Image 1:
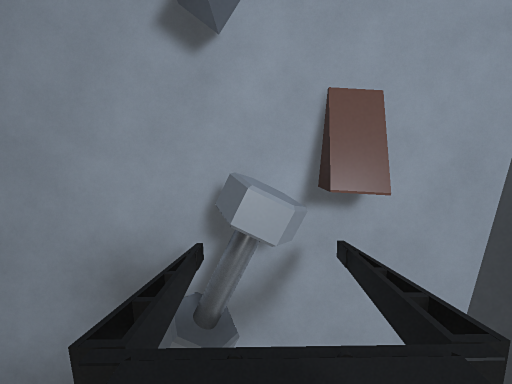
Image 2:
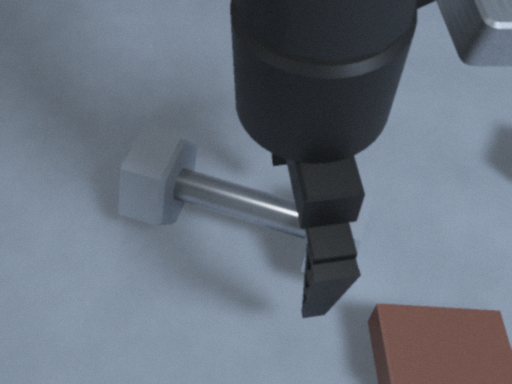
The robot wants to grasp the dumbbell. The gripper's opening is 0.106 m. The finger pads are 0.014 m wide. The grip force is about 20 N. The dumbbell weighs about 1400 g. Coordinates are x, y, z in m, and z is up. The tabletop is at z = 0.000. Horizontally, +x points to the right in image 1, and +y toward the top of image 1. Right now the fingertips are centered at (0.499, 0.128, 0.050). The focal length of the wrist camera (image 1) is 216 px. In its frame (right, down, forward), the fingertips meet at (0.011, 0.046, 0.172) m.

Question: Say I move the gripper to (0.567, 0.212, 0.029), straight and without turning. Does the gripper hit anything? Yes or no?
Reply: Yes

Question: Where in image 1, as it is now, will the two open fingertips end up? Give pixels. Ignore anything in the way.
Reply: (287, 144) and (415, 141)
